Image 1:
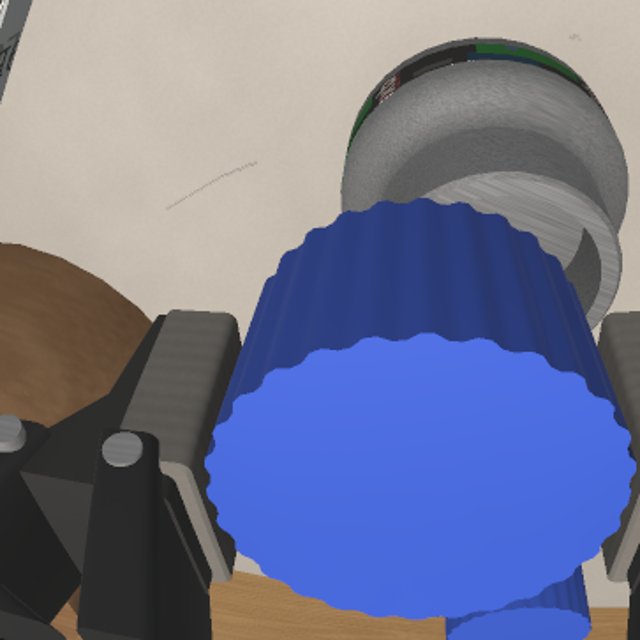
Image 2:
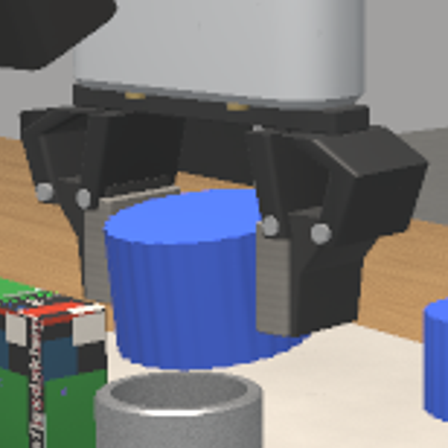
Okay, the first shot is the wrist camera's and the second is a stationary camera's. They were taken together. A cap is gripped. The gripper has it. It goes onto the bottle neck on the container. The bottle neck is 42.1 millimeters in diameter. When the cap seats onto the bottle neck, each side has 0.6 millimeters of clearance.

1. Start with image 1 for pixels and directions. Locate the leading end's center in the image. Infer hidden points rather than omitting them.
(418, 348)
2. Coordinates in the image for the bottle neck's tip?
(499, 285)
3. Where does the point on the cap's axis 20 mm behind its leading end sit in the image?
(420, 440)
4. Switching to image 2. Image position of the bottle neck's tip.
(179, 390)
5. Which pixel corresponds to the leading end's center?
(215, 337)
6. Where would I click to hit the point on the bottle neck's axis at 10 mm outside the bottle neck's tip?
(178, 351)
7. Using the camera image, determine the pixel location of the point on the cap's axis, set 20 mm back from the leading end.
(207, 259)
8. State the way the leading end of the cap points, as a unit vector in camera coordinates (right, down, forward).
[0.09, 0.98, 0.19]
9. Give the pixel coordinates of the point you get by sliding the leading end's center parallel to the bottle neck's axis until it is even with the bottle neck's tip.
(216, 398)
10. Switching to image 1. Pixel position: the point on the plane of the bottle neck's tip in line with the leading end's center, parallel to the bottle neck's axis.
(418, 283)
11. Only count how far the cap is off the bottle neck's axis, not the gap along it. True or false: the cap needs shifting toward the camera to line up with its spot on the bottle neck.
False
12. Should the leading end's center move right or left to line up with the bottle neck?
right
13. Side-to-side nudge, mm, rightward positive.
13 mm
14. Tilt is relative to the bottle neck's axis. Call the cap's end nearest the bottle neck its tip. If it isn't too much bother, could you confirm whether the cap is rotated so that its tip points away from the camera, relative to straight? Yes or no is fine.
Yes
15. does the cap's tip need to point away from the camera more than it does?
no
